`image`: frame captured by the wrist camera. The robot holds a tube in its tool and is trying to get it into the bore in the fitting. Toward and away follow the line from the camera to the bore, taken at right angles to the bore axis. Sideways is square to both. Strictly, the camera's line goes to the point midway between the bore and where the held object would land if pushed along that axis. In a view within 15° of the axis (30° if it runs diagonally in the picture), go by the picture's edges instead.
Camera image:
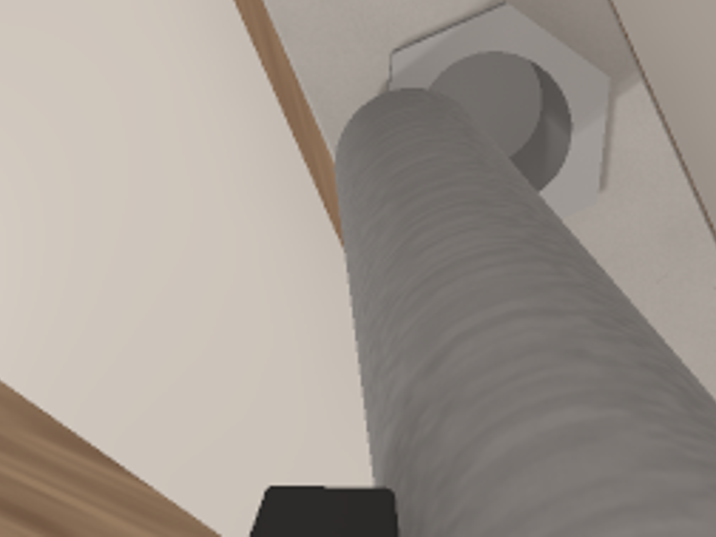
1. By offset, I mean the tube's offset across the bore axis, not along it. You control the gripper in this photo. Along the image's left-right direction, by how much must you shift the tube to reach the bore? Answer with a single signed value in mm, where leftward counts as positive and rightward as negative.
-17 mm
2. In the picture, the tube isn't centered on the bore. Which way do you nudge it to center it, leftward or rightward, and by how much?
Rightward, 17 mm
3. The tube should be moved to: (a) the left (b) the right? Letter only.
b
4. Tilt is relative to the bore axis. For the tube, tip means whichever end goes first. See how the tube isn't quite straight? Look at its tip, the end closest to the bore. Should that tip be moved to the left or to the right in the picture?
Right
